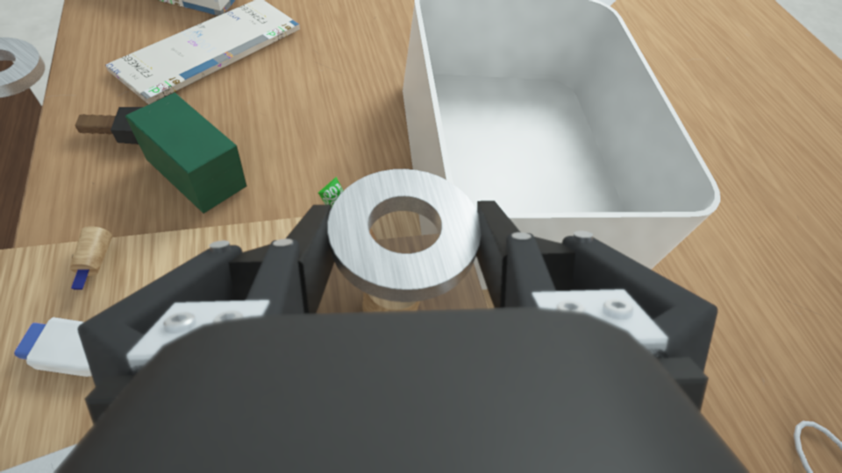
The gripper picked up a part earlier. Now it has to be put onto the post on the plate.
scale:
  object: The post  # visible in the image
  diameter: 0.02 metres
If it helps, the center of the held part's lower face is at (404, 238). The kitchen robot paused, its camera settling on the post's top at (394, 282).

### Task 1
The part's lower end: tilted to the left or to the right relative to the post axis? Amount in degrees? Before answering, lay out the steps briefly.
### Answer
Lower end at (404, 238)
10 mm back along its center line: (405, 218)
If it were straight, that would be at (407, 220)
The difference has a component of 2.6 px to the left
At about 3.27 px/mm, that's 2.6 / 3.27 = 0.8 mm
Its back end leans asin(0.8 / 10) = 5° that way, so its lower end points to the right
So: 5° right

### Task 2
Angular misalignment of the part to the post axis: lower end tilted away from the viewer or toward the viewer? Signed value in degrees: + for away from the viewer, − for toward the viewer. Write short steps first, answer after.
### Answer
Lower end at (404, 238)
10 mm back along its center line: (405, 218)
If it were straight, that would be at (407, 220)
The difference has a component of 1.3 px away from the viewer
At about 2.63 px/mm, that's 1.3 / 2.63 = 0.5 mm
Its back end leans asin(0.5 / 10) = 3° that way, so its lower end points toward the viewer
So: -3

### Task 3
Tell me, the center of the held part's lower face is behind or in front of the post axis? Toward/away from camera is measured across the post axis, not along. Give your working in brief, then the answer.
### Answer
Lower end at (404, 238), post at (394, 282)
Gap along the axis ≈ 13.9 mm
Pushed straight on, it lands at (399, 260)
Its miss has a component of 22.7 px away from the viewer
Scale that way ≈ 2.54 px/mm
Offset = 22.7 / 2.54 = 8.9 mm
So: Behind
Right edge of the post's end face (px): (423, 288)
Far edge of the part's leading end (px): (415, 186)
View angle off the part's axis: 37°
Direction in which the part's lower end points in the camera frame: [-0.07, 0.61, 0.79]
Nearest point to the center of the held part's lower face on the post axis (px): (398, 261)
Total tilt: 5°
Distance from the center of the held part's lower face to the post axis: 8.9 mm
